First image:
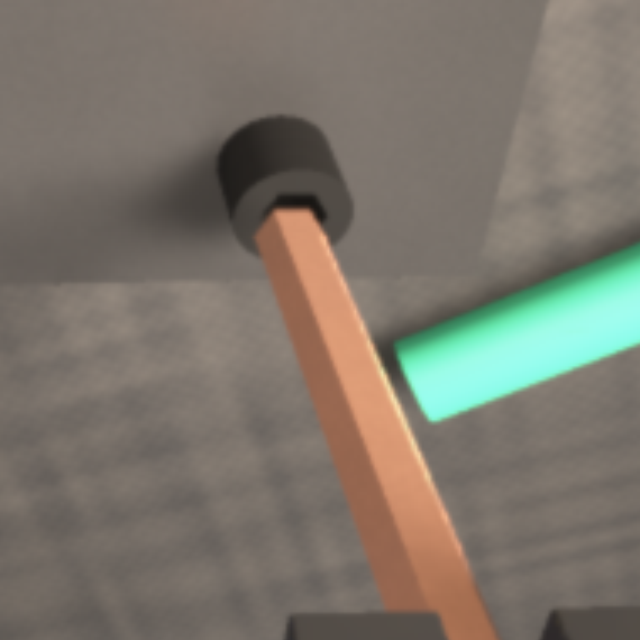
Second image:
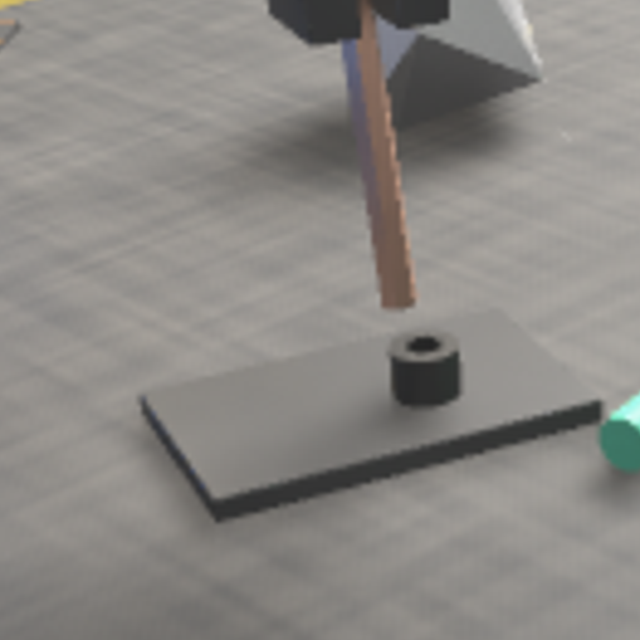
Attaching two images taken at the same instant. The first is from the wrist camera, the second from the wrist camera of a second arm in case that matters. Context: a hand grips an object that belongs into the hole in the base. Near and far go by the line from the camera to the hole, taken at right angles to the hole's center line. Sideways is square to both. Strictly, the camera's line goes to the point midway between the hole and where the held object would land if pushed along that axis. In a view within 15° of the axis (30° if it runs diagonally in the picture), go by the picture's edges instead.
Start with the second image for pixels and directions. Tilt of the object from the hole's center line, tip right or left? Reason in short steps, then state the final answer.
Tip at (400, 305)
30 mm back along its center line: (370, 110)
If it were straight, that would be at (387, 116)
The difference has a component of 16.5 px left
At about 6.89 px/mm, that's 16.5 / 6.89 = 2.4 mm
Its tail end leans asin(2.4 / 30) = 5° that way, so its tip points right
Final answer: right
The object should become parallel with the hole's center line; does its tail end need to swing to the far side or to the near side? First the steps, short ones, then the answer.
Tip at (400, 305)
30 mm back along its center line: (370, 110)
If it were straight, that would be at (387, 116)
The difference has a component of 9.6 px to the far side
At about 2.43 px/mm, that's 9.6 / 2.43 = 4.0 mm
Its tail end leans asin(4.0 / 30) = 8° that way, so its tip points to the near side
Final answer: near side
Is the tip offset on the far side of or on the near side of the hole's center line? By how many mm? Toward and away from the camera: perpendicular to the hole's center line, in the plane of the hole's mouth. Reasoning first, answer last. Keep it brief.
The second image: tip at (400, 305), hole at (424, 345)
The first image: tip at (288, 234), hole at (293, 217)
Let g be the gap along the axis, d the offset away from the second image's camera, and s the offset to the right in the second image
s ≈ -3.2 mm
In the second image it looks 6.2 mm out along the axis: 0.9 g + 0.45 d = 6.2
In the first image it looks 1.2 mm out along the axis: 0.69 g - 0.54 d + 0.49 s = 1.2
Solving: g = 5.8 mm, d = 2.2 mm
Final answer: far side, 2.2 mm
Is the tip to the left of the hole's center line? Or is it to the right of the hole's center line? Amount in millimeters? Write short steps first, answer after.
Tip at (400, 305), hole at (424, 345)
Gap along the axis ≈ 5.8 mm
Pushed straight in, it lands at (402, 339)
Its miss has a component of 21.0 px left
Scale that way ≈ 6.55 px/mm
Offset = 21.0 / 6.55 = 3.2 mm
Final answer: left, 3.2 mm
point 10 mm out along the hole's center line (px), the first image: (321, 297)
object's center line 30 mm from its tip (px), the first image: (393, 498)
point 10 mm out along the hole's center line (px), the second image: (420, 285)
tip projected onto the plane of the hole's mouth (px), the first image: (273, 189)
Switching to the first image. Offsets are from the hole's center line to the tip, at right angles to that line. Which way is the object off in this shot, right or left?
It's off to the left.
